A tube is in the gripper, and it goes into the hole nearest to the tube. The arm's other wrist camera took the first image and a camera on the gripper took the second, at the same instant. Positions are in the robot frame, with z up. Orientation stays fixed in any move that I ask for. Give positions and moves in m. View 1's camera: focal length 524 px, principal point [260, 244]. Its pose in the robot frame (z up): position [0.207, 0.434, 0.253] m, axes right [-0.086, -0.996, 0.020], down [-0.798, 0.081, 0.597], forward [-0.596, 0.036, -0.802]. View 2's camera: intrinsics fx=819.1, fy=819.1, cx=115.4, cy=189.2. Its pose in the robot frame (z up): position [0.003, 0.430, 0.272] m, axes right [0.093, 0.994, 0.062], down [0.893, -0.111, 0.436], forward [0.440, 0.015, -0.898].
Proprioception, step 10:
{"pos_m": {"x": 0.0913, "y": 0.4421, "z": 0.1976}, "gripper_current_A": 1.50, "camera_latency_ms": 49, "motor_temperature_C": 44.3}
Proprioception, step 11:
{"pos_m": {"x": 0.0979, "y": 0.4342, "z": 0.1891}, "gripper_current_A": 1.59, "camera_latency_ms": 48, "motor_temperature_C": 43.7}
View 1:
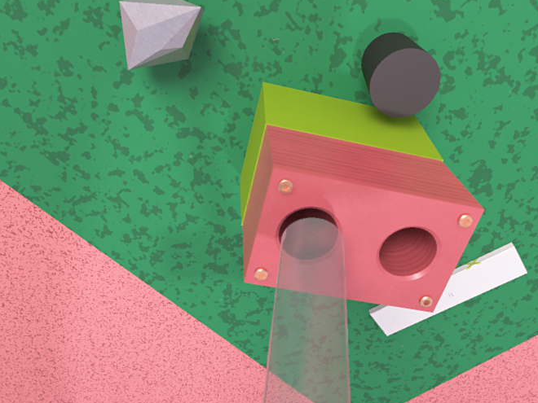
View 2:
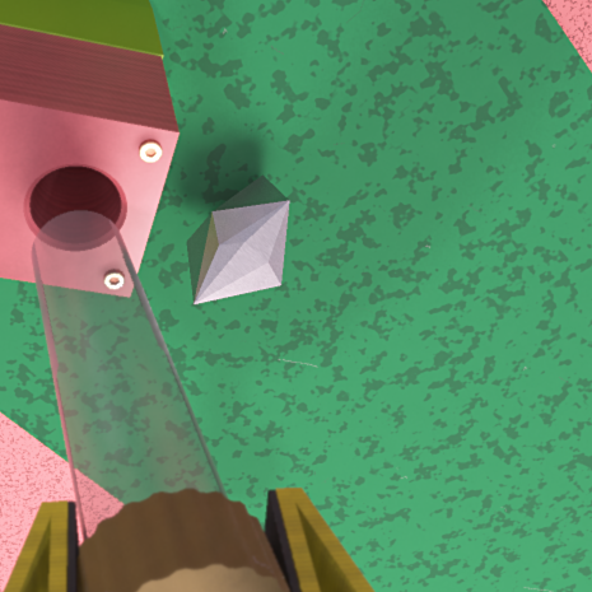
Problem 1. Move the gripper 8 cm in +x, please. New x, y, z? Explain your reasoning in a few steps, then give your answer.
Now at {"x": 0.0979, "y": 0.4342, "z": 0.1891}
Move by {"x": 0.0800, "y": 0.0000, "z": 0.0000}
x: 0.0979 + 0.0800 = 0.1779
y: 0.4342 + 0.0000 = 0.4342
z: 0.1891 + 0.0000 = 0.1891
Answer: {"x": 0.1779, "y": 0.4342, "z": 0.1891}

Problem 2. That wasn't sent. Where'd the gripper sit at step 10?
{"x": 0.0913, "y": 0.4421, "z": 0.1976}

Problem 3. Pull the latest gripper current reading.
1.59 A

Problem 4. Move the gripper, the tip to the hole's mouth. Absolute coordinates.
{"x": 0.0925, "y": 0.4346, "z": 0.1786}
